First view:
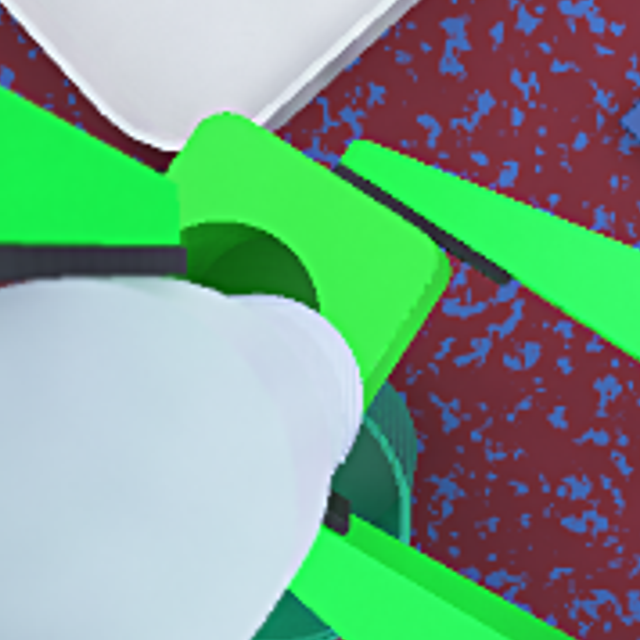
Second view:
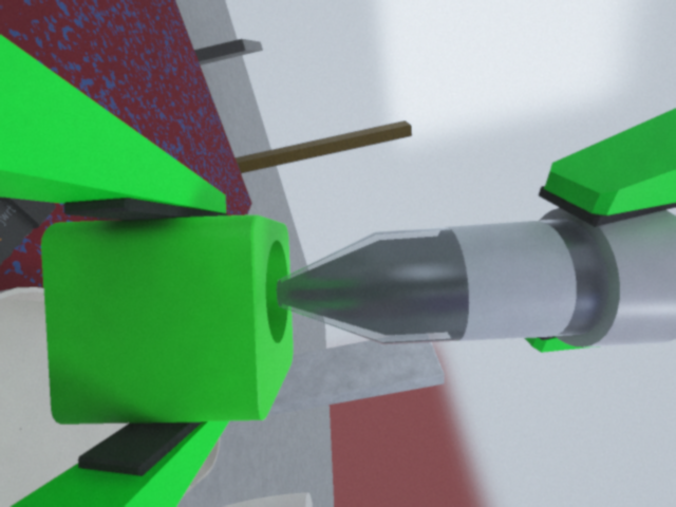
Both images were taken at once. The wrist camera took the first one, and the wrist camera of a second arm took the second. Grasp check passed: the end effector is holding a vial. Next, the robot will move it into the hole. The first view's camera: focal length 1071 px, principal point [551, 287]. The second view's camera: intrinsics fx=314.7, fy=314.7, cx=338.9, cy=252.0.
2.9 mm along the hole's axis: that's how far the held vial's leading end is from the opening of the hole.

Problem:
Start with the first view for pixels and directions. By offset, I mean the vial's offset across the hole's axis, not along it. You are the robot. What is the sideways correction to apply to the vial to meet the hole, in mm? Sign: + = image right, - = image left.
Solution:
-9.6 mm
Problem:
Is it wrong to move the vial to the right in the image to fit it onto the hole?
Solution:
Yes
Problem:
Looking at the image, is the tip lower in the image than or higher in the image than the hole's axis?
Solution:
Lower
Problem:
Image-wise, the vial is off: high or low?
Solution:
Low
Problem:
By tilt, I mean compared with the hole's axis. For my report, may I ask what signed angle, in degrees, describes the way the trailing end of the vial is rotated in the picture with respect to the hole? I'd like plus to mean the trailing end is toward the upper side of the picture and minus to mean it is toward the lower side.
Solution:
-2.2°
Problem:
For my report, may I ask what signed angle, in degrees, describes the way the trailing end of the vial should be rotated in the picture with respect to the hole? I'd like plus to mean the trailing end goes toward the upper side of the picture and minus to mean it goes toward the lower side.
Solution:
+2.2°
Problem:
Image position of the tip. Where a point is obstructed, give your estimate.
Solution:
[292, 379]
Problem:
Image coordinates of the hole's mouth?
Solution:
[221, 318]
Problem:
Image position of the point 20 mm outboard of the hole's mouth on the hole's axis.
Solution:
[173, 320]
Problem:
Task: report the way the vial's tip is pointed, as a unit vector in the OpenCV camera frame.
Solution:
[-0.05, -0.02, 1.00]
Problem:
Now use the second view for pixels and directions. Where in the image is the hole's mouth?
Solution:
[279, 290]
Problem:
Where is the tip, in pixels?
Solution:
[279, 293]
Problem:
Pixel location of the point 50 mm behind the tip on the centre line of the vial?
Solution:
[527, 278]
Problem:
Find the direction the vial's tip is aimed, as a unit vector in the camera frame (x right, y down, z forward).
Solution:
[-1.00, 0.07, 0.05]
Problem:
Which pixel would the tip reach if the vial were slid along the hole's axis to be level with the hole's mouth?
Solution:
[266, 293]
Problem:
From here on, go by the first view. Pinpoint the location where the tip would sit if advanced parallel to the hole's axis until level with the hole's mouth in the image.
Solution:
[297, 377]
